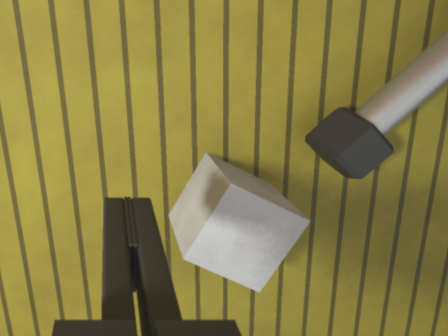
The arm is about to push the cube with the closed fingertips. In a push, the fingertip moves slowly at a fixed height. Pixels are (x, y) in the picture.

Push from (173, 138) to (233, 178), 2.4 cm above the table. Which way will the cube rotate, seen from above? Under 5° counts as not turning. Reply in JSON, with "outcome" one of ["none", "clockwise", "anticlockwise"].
{"outcome": "clockwise"}
